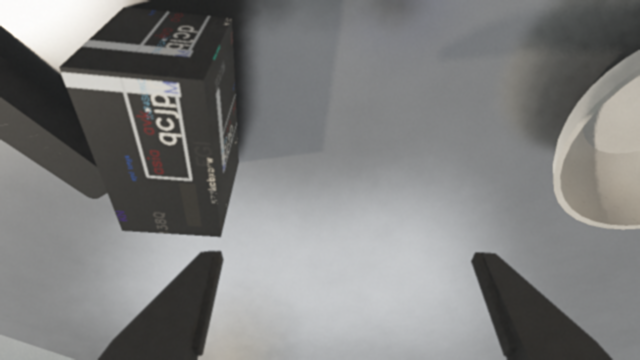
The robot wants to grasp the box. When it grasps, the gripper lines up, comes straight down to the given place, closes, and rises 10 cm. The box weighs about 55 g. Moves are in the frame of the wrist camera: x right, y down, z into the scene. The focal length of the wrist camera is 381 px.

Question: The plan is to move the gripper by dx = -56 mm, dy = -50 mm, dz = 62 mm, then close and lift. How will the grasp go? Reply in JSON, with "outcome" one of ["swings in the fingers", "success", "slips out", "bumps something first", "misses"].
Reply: {"outcome": "bumps something first"}

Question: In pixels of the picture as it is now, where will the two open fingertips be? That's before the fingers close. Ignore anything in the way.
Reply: (138, 122) and (303, 124)

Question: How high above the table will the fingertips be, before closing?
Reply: 21 mm

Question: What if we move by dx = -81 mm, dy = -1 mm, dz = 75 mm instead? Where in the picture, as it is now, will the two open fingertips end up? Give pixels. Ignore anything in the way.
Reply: (101, 222) and (255, 223)

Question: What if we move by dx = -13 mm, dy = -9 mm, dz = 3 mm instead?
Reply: (186, 224) and (428, 226)
